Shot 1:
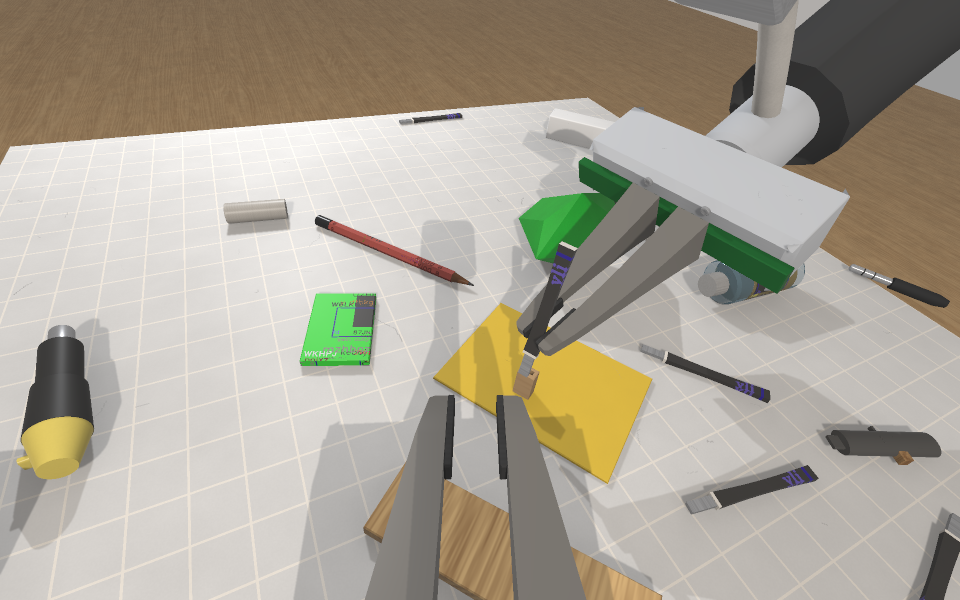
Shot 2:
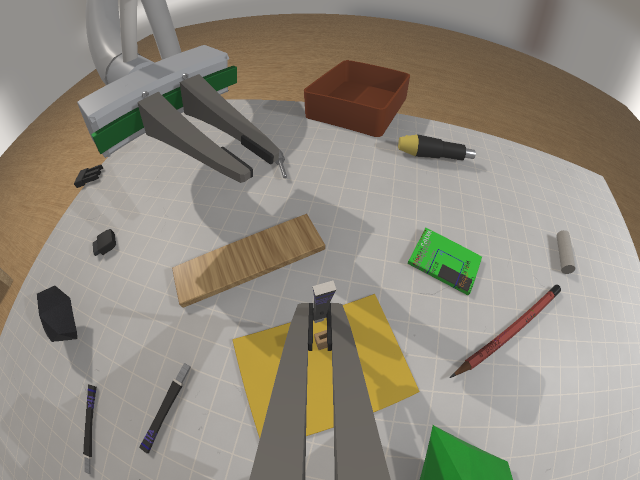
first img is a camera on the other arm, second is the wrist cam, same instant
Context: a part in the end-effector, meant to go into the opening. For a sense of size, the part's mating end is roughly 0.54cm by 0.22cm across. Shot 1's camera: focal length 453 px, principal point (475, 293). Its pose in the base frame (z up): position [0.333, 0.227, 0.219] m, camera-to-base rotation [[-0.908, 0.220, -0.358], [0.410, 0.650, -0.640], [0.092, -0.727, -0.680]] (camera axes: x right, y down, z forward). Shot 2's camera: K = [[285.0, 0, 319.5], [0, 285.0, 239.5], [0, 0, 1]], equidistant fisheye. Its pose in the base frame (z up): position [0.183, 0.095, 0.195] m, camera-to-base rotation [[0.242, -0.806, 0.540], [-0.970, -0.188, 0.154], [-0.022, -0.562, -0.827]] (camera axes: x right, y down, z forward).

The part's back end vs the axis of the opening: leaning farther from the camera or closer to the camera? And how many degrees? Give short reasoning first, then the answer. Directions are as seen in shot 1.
If it were straight, the part would be seen about 38° from end-on
It's seen about 48° from end-on
Its back end leans 48 - 38 = 10° farther from the camera, so its leading end points closer to the camera
=> Farther, 10°

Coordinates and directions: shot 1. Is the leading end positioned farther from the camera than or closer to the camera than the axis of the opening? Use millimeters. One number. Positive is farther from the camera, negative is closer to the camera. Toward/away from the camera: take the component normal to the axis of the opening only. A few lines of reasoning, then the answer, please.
Shot 1: leading end at (523, 374), opening at (528, 371)
Shot 2: leading end at (318, 320), opening at (323, 336)
Let g be the gap along the axis, d the offset away from shot 1's camera, and s the offset to the right in shot 1
s ≈ -2.3 mm
In shot 1 it looks -2.3 mm out along the axis: 0.63 g + 0.78 d + 0.01 s = -2.3
In shot 2 it looks 9.9 mm out along the axis: 0.26 g - 0.81 d - 0.52 s = 9.9
Solving: g = 6.9 mm, d = -8.5 mm
=> -8.5

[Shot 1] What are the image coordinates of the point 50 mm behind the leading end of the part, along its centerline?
(550, 297)

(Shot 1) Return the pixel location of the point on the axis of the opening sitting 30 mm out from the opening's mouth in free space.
(538, 334)

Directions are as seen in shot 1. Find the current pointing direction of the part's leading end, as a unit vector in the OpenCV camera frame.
[-0.19, 0.81, 0.56]

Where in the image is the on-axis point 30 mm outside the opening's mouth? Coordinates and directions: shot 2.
(323, 321)

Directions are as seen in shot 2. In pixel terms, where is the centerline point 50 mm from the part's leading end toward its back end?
(321, 304)

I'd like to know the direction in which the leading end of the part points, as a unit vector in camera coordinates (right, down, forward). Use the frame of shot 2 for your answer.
[-0.03, 0.41, 0.91]

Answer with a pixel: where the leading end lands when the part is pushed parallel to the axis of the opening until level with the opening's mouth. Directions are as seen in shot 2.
(318, 323)

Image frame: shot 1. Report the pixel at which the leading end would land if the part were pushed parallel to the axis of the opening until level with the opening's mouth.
(521, 381)
